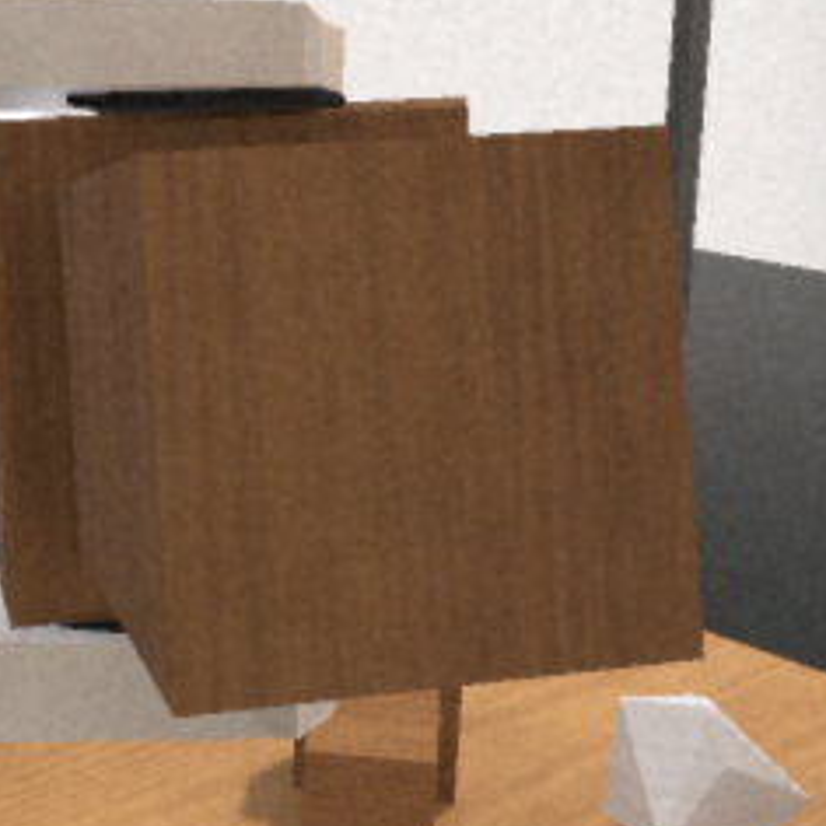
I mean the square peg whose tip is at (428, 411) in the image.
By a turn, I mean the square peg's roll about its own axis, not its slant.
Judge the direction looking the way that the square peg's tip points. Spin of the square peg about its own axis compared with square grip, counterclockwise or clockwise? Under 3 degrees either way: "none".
clockwise
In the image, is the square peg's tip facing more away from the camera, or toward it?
toward
